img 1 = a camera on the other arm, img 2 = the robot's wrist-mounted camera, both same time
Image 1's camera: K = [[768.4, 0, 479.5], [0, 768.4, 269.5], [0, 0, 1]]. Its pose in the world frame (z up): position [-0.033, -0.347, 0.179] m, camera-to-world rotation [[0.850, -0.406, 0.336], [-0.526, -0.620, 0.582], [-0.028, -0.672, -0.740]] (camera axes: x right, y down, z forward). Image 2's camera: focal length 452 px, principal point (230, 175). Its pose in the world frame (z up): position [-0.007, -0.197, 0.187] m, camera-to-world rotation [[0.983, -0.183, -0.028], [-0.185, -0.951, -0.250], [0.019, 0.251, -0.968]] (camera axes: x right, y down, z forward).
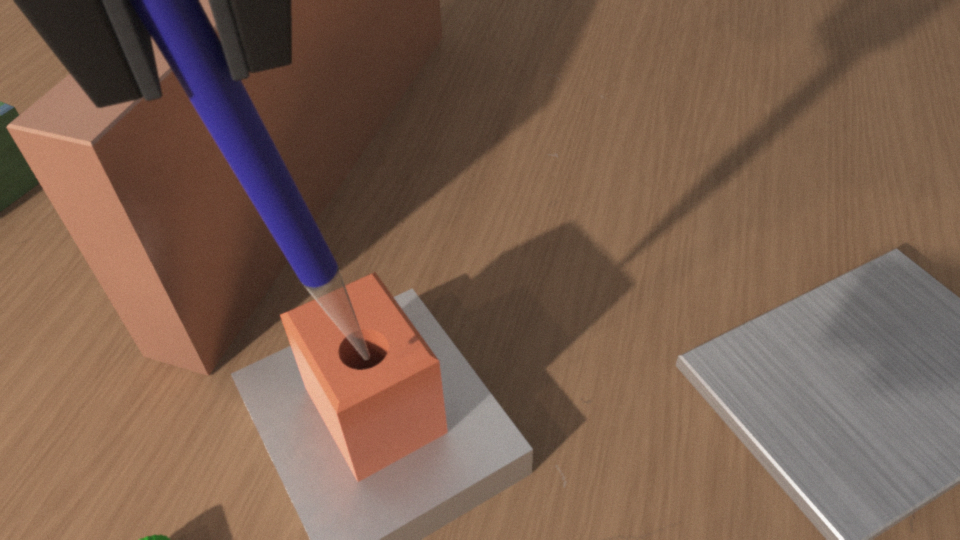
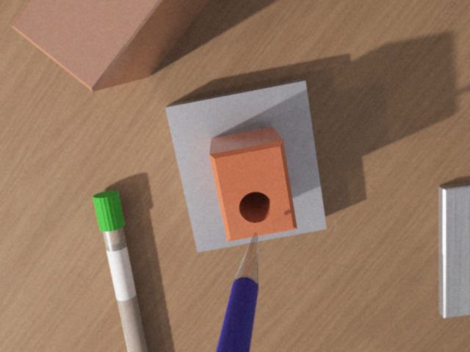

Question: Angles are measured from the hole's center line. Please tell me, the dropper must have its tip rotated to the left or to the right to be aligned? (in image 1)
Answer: To the left.

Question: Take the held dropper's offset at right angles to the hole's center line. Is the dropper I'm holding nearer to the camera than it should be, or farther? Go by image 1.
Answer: It's nearer than it should be.

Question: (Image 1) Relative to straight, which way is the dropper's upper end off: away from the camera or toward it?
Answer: Its upper end is off toward the camera.

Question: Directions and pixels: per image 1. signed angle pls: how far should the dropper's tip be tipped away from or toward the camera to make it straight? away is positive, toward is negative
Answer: -5°
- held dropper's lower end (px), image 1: (366, 356)
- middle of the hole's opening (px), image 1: (363, 349)
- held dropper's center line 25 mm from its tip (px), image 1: (329, 291)
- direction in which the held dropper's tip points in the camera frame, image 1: [0.15, 0.56, 0.81]
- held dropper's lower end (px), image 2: (255, 234)
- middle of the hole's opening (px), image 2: (255, 207)
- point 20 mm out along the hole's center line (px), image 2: (260, 229)
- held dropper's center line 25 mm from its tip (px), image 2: (247, 275)
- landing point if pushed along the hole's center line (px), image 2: (254, 227)
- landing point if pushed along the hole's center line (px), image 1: (371, 374)

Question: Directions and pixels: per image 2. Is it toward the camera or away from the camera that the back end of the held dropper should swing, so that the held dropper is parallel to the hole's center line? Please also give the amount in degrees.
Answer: 2° toward

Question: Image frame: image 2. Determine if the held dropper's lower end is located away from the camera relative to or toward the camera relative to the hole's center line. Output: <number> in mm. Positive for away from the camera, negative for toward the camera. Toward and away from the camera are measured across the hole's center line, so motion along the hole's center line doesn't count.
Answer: +6.9

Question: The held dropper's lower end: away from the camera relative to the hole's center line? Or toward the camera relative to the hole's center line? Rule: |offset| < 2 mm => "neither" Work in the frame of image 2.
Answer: away
